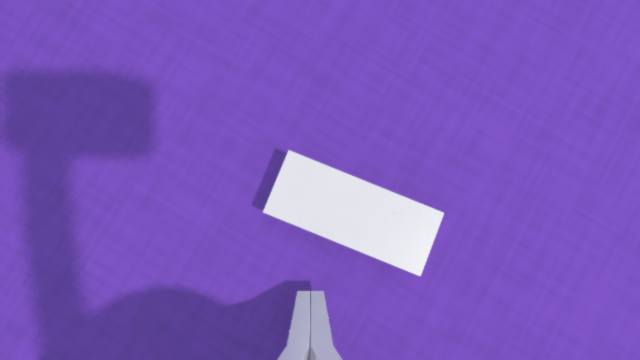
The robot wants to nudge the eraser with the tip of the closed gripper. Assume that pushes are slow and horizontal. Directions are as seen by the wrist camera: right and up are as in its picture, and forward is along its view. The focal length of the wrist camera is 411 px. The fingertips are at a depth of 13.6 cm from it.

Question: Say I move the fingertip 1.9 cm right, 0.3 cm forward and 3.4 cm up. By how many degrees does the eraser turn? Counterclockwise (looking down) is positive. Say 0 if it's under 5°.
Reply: 22
